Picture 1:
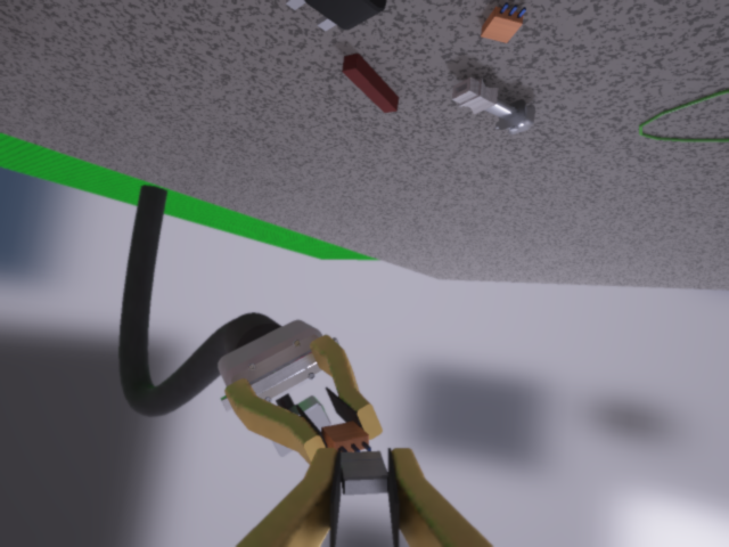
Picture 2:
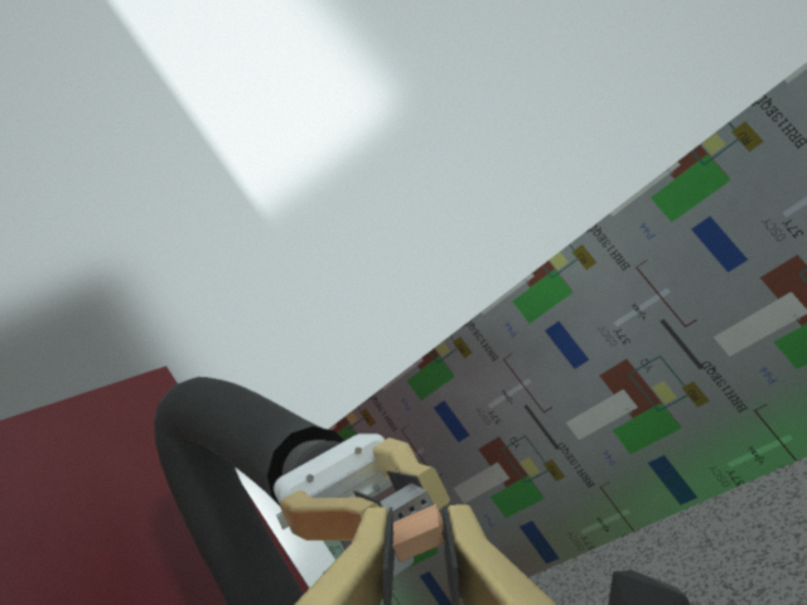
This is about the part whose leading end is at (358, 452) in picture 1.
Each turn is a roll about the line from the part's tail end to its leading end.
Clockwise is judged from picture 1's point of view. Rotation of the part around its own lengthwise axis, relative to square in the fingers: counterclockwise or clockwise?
clockwise
